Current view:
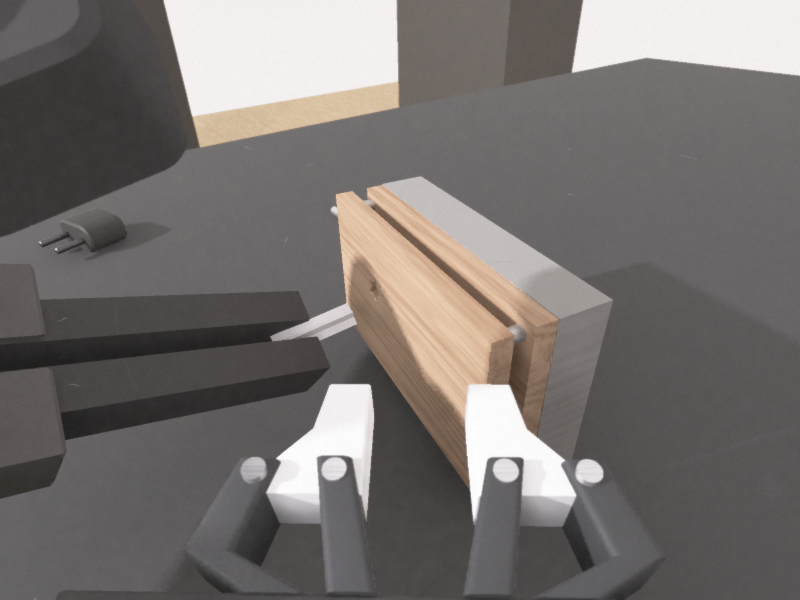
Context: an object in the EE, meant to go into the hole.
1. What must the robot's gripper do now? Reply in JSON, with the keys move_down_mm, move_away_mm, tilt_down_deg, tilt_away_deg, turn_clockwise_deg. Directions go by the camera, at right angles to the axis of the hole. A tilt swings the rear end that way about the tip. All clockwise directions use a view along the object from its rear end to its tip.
{"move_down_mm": -6.5, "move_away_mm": -4.8, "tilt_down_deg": -7, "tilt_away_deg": -6, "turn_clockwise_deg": -29}
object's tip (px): (351, 314)
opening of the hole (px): (374, 290)
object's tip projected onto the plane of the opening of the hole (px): (375, 307)
